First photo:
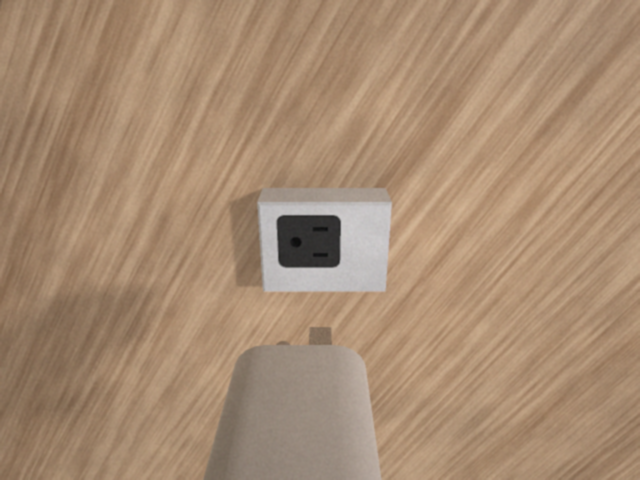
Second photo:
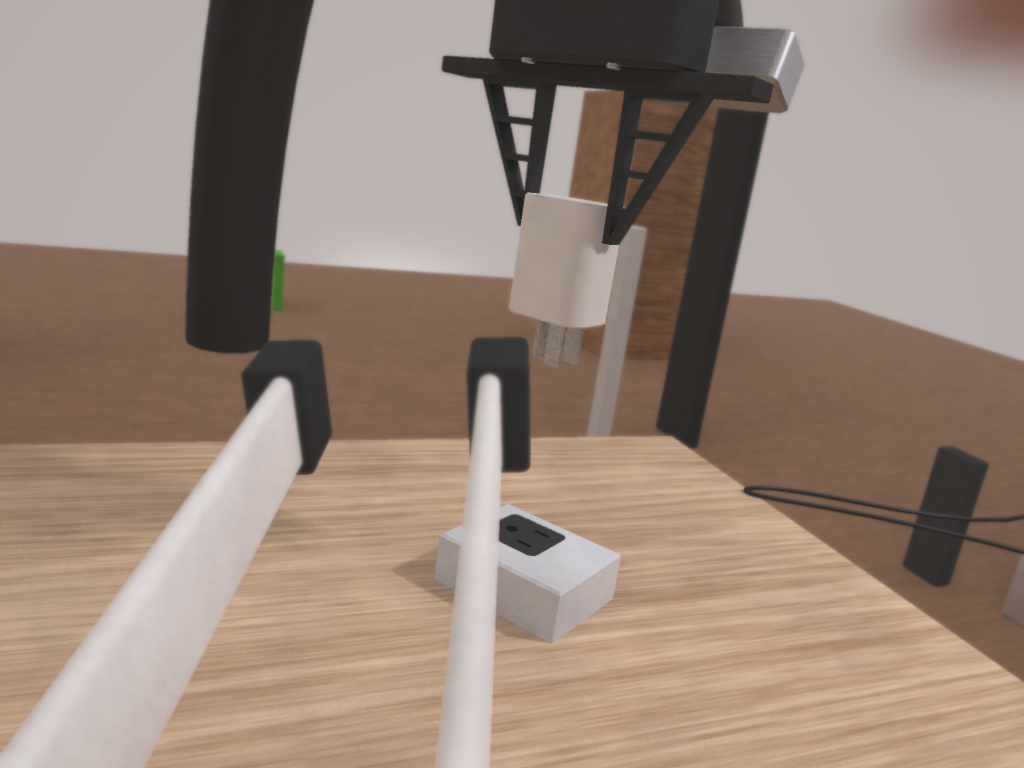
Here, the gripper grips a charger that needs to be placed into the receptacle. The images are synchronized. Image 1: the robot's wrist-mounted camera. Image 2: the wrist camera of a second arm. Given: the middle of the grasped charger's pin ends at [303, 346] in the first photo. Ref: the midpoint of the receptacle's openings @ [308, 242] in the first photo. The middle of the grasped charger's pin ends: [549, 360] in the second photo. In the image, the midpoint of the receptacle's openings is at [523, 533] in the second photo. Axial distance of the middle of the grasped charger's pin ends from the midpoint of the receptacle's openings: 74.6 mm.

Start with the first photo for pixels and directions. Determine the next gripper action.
It's lined up and straight, so guide it straight in.
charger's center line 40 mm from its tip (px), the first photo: [296, 461]
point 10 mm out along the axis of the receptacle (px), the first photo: [308, 251]
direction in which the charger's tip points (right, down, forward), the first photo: [0.00, -0.40, 0.92]
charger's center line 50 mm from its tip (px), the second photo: [570, 230]
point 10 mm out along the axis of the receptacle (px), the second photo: [526, 512]
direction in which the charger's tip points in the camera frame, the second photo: [-0.14, 0.95, 0.27]
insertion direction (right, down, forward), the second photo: [-0.13, 0.95, 0.29]
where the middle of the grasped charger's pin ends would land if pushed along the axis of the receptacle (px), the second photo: [523, 534]
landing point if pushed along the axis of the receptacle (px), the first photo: [309, 242]
